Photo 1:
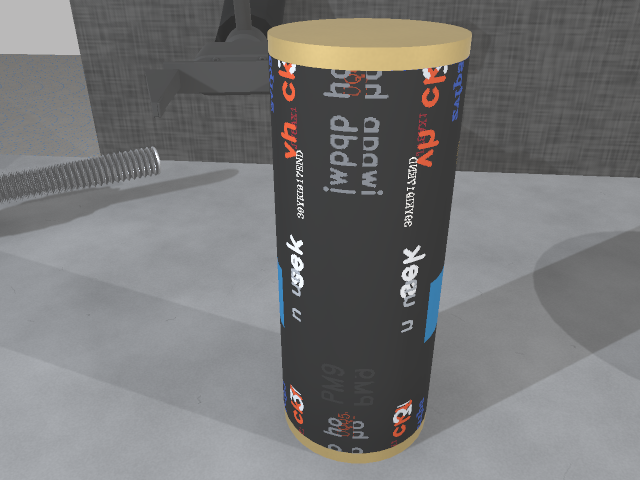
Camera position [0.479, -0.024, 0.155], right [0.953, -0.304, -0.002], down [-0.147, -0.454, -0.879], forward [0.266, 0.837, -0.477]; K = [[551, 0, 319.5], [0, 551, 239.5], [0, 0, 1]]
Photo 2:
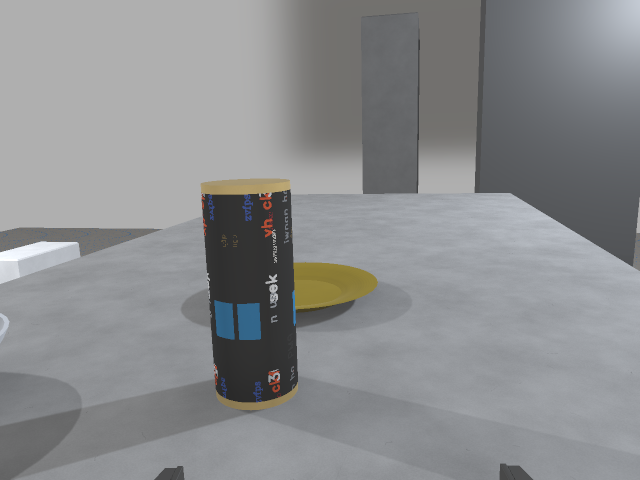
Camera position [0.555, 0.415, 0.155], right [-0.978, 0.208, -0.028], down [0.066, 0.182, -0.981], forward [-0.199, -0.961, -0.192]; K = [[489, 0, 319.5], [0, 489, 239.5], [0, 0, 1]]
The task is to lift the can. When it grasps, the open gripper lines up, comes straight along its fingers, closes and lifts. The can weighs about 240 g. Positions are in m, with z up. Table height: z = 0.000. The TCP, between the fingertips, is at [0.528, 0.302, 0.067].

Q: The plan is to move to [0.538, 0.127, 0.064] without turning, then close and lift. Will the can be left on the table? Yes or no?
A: No

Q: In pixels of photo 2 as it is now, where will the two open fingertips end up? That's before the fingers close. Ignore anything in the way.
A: [184, 299] and [321, 296]

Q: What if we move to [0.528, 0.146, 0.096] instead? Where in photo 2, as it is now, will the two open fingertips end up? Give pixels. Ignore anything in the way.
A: [196, 254] and [345, 250]

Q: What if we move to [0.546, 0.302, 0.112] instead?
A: [92, 327] and [437, 321]

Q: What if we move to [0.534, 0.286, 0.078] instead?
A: [162, 414] and [449, 410]
